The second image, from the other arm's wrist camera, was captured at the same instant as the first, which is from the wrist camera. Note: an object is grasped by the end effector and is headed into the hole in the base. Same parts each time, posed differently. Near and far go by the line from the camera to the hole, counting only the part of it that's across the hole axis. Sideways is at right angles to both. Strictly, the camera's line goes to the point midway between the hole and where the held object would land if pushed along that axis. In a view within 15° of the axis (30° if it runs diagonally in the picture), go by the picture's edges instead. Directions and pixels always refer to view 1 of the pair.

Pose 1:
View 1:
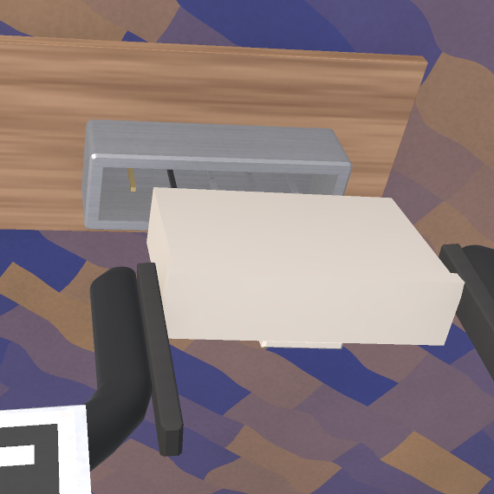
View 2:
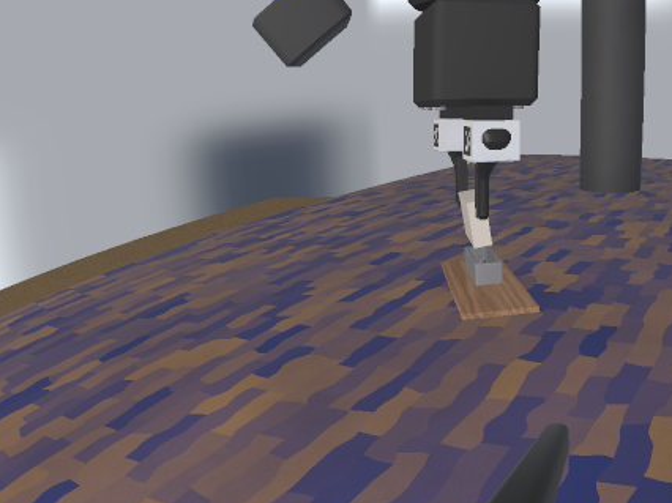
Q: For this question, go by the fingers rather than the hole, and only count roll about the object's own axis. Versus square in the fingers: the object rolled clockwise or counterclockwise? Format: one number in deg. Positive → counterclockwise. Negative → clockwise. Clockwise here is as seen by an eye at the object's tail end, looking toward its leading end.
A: -7
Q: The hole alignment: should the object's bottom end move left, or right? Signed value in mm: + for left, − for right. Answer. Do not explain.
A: 5.7
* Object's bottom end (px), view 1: (268, 219)

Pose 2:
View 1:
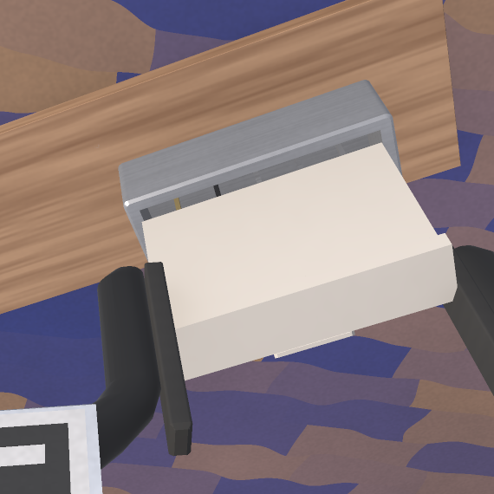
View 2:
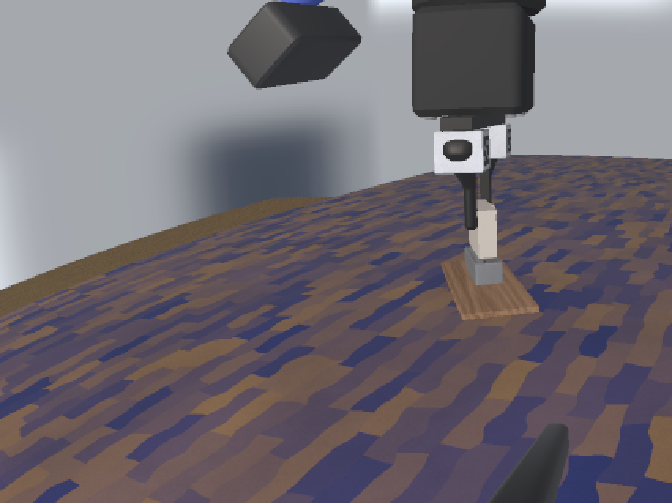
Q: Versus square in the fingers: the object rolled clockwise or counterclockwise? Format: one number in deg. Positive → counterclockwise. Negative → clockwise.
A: 19
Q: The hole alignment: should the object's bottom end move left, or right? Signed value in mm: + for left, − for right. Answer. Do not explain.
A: -0.3
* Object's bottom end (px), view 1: (265, 205)

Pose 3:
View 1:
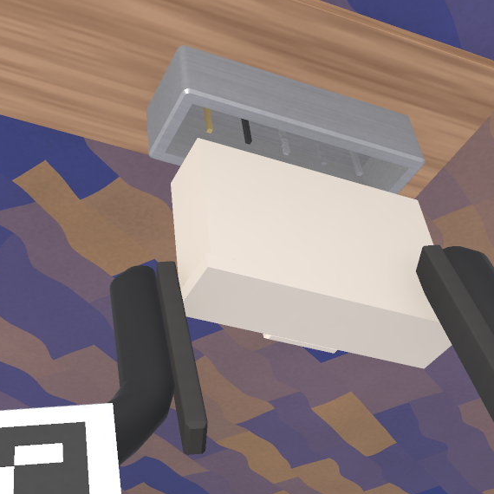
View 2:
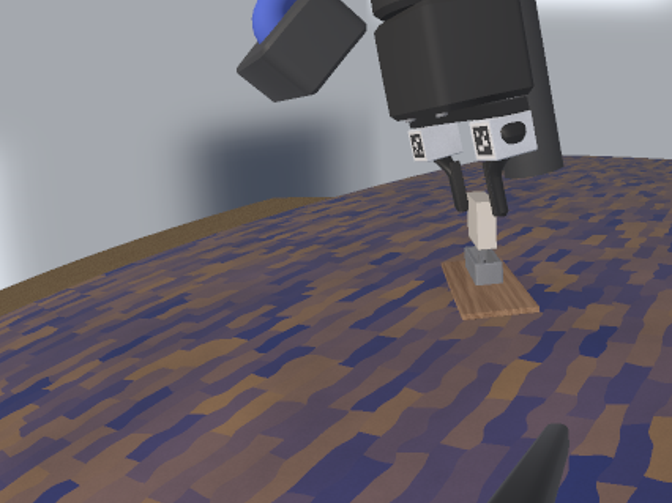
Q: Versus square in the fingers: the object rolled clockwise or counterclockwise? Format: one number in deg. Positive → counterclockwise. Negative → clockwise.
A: -21
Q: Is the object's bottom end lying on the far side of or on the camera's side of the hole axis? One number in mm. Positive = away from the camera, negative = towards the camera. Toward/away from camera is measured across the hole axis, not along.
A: 0.0
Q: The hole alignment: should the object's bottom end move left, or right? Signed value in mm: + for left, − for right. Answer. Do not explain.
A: 0.1
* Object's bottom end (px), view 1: (295, 190)

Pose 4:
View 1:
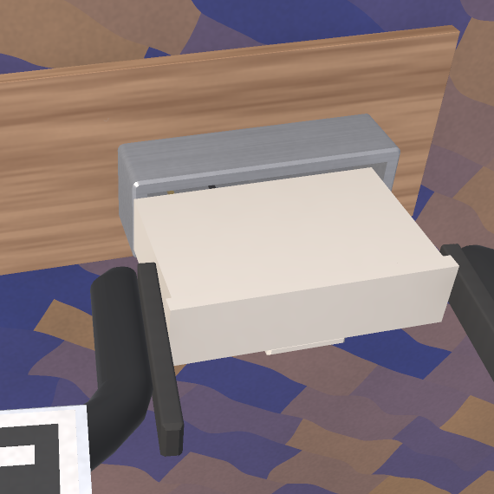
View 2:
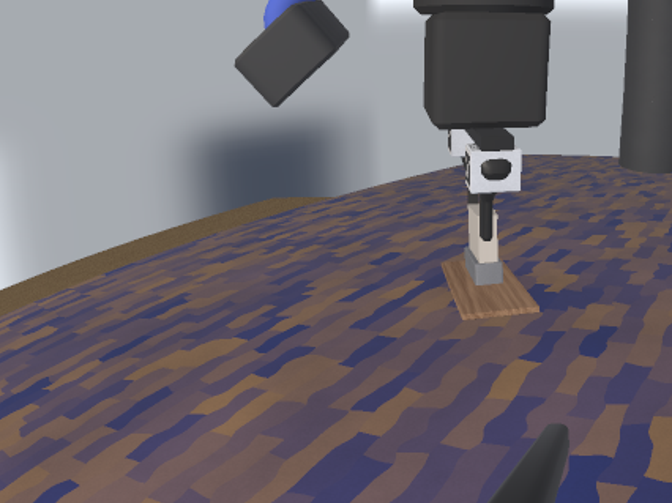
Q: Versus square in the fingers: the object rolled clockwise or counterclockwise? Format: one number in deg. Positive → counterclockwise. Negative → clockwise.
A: 0
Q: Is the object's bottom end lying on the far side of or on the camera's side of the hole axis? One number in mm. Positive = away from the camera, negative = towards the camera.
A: -1.1
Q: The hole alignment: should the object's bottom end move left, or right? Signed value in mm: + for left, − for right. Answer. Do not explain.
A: -1.9
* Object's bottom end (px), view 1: (251, 207)
